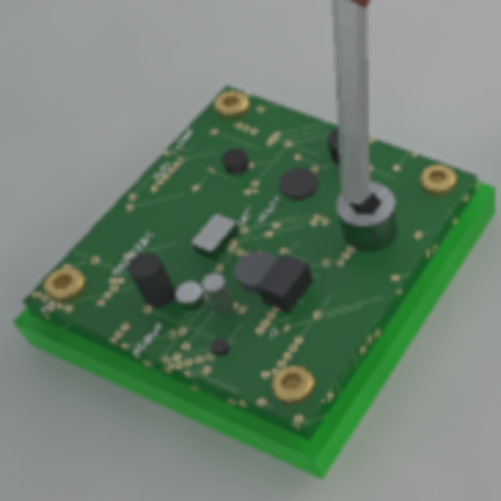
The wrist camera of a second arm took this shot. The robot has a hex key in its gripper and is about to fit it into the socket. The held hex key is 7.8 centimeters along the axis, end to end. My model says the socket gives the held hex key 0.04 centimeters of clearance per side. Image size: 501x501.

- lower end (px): (355, 195)
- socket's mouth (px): (365, 203)
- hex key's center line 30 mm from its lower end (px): (351, 51)

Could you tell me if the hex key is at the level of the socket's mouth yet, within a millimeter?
yes
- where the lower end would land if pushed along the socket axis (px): (355, 196)

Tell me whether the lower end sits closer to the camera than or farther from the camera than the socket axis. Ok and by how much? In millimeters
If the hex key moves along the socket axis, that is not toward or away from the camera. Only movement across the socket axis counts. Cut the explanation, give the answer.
farther, 2.0 mm

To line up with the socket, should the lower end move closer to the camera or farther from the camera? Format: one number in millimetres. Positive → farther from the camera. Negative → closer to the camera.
-2.0

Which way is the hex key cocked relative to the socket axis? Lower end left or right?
left

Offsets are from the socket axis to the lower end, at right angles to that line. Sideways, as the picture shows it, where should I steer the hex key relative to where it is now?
Further right

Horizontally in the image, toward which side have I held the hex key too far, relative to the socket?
The left.

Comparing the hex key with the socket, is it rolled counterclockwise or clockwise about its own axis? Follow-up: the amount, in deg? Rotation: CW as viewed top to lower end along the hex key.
Hard to tell from this view: somewhere between 26° clockwise and 4° counterclockwise. I'd look again from closer, or from another side.
